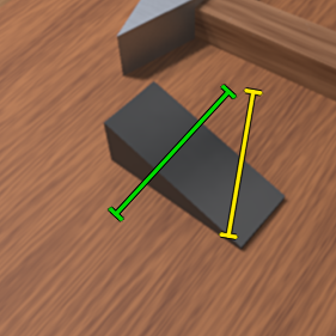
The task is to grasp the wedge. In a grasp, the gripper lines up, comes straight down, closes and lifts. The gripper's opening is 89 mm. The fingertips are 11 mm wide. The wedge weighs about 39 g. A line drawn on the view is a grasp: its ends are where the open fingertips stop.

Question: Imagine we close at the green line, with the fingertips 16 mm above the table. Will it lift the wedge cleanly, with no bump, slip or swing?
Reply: Yes.
